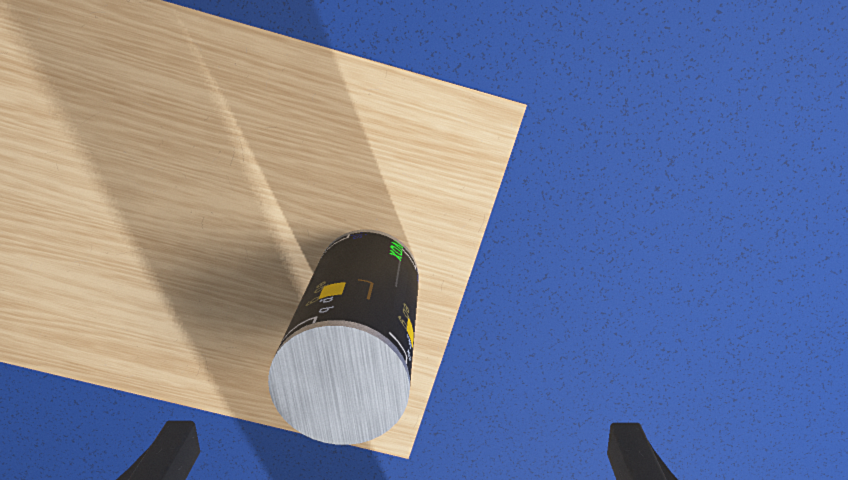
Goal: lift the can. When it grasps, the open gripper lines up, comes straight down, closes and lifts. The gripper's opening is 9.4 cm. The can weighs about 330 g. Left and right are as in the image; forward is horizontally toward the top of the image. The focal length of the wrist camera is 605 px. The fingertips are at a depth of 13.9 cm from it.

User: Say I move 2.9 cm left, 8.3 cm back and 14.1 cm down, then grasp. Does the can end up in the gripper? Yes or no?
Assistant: Yes

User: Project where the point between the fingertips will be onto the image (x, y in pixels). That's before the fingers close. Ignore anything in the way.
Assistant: (363, 381)

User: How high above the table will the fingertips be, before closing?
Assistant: 10.4 cm
